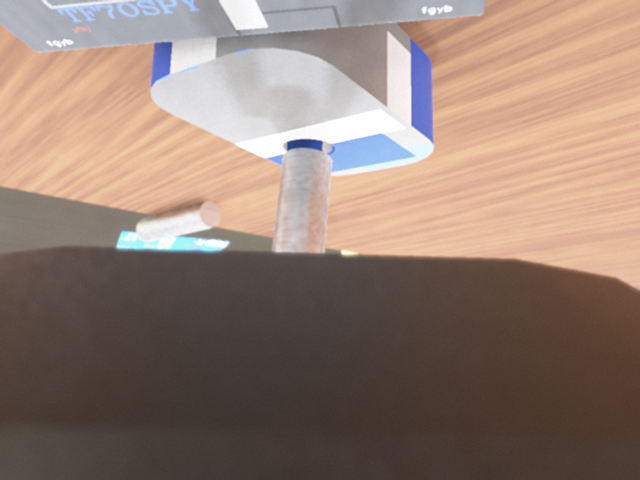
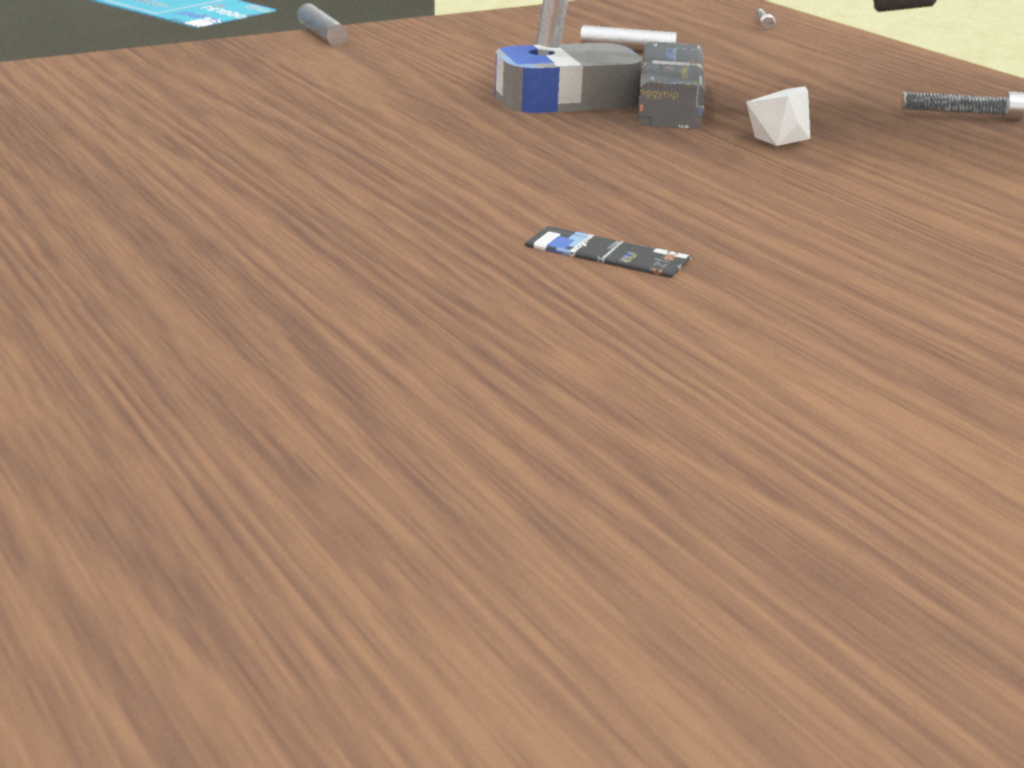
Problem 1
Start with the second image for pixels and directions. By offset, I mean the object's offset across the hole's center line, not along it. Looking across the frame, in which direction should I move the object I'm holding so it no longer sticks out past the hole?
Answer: To the left.

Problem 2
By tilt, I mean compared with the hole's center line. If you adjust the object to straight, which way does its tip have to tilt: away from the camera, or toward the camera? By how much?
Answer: Away from the camera, 2 degrees

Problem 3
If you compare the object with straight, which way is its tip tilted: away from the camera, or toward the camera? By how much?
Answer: Toward the camera, 2 degrees

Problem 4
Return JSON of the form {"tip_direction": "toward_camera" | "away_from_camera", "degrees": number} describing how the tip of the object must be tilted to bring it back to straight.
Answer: {"tip_direction": "away_from_camera", "degrees": 2}

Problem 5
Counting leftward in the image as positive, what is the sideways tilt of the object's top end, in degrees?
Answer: -7°

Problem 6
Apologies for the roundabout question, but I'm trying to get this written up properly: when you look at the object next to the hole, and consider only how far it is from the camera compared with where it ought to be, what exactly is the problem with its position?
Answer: It's too close to the camera

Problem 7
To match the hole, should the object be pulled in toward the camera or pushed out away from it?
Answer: Pushed out
